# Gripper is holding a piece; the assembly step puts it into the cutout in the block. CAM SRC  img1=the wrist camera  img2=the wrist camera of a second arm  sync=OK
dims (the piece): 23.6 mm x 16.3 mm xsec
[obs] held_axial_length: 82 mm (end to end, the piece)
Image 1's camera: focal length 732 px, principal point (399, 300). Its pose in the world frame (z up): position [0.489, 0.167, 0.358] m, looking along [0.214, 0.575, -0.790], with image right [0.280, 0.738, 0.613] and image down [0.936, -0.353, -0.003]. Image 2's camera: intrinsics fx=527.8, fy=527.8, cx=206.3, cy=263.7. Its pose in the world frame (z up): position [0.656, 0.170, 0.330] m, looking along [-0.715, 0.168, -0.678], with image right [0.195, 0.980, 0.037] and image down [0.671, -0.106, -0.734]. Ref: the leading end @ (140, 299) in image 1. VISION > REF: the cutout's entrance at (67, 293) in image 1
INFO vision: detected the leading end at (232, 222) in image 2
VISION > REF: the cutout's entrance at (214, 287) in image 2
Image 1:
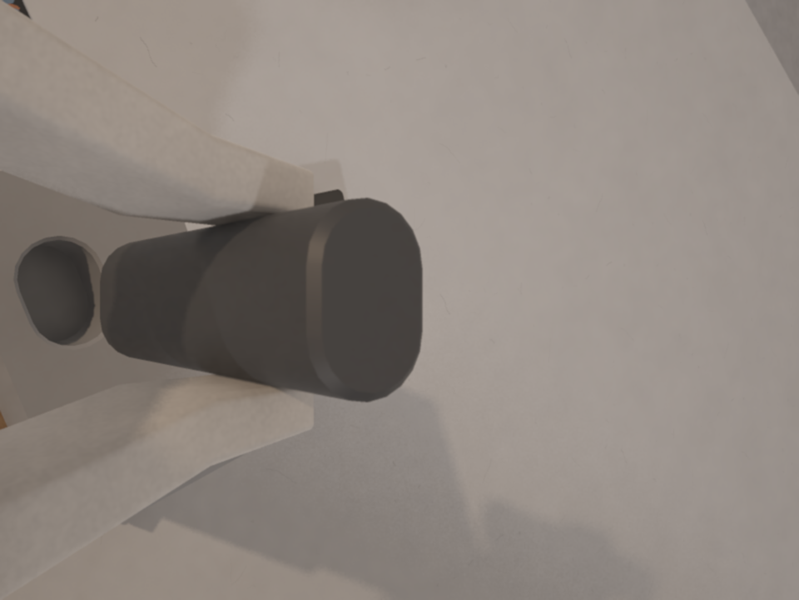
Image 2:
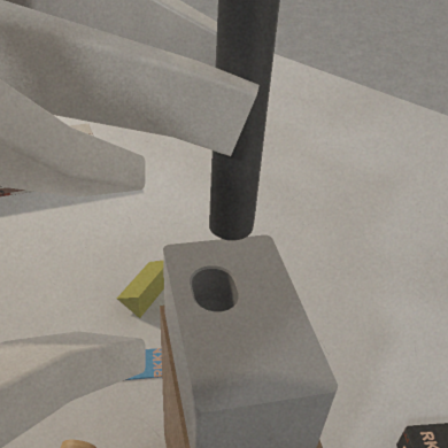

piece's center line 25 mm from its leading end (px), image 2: (236, 164)
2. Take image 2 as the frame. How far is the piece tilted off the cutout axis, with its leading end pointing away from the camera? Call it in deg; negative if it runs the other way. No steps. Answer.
0
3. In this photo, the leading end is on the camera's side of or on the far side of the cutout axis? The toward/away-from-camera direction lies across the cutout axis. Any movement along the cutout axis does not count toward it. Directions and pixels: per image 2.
camera's side
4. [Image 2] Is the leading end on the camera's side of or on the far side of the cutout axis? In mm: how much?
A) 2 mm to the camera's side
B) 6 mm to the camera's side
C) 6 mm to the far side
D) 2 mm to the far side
A
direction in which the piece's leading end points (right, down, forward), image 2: [-0.03, 0.73, 0.68]
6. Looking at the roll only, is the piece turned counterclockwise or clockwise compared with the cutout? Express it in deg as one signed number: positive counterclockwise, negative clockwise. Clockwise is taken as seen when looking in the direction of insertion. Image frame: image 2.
-21
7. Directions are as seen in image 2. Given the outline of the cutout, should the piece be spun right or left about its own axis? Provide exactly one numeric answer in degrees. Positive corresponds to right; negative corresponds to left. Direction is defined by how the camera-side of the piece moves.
21
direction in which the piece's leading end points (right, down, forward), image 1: [-0.61, 0.00, 0.79]
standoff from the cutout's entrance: 37 mm
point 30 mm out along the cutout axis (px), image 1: (104, 291)
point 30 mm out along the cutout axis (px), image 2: (218, 233)
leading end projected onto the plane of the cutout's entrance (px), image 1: (89, 300)
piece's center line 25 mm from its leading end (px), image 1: (186, 299)
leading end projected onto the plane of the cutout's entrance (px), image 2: (226, 292)
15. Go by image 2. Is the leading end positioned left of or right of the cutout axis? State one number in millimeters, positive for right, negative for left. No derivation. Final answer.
5
